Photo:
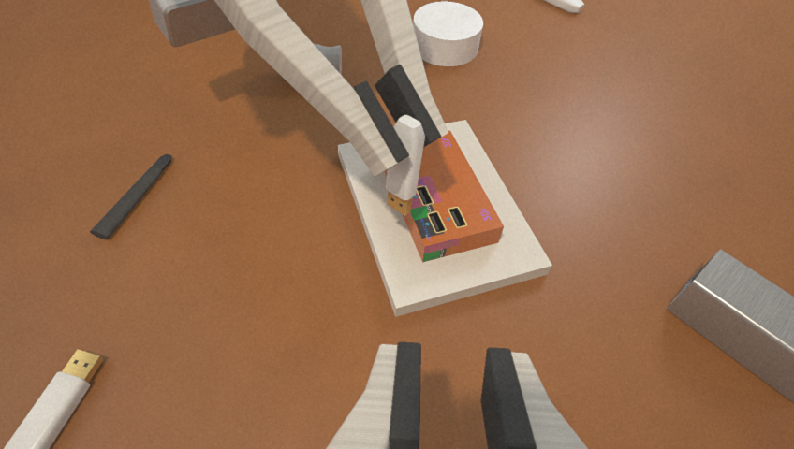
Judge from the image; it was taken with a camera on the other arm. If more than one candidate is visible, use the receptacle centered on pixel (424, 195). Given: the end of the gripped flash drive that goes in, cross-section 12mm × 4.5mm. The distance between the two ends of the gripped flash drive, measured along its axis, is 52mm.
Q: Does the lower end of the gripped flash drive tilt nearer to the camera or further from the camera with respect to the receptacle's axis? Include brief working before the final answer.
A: If it were straight, the gripped flash drive would be seen about 39° from end-on
It's seen about 45° from end-on
Its back end leans 45 - 39 = 6° further from the camera, so its lower end points nearer to the camera
Answer: Nearer
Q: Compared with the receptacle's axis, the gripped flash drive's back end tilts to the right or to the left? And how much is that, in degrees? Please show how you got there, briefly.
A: Lower end at (398,208)
50 mm back along its center line: (409,126)
If it were straight, that would be at (403,134)
The difference has a component of 5.1 px to the right
At about 2.35 px/mm, that's 5.1 / 2.35 = 2.2 mm
Its back end leans asin(2.2 / 50) = 3° that way, so its lower end points to the left
Answer: Right, 3°
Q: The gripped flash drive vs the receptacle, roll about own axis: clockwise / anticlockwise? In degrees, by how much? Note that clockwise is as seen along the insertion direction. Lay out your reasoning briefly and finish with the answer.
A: Across its lower end, its midline runs from (389,202) to (407,214)
Matched to the receptacle, that would run from (394,200) to (402,216)
So it's rolled about 32° anticlockwise
Answer: Anticlockwise, 32°
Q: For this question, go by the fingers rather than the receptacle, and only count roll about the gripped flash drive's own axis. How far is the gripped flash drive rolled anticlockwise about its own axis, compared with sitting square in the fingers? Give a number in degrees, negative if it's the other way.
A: +11
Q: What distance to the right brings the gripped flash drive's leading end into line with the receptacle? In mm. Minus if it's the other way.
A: +12.9
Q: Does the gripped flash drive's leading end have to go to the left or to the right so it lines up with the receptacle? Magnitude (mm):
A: Right, 12.9 mm
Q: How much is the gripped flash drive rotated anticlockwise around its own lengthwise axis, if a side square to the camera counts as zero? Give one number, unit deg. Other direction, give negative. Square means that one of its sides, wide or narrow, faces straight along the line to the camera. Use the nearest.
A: -34
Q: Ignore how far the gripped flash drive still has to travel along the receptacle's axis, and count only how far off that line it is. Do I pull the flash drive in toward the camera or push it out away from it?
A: Push it out away from the camera, 22.2 mm.
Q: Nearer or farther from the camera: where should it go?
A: farther
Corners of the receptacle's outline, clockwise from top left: (416,188), (424,186), (432,202), (423,204)
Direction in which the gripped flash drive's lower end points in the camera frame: [-0.09, 0.68, 0.73]
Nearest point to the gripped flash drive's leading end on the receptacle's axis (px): (426,177)
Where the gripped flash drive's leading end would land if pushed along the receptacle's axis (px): (397,225)
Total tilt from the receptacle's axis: 7°
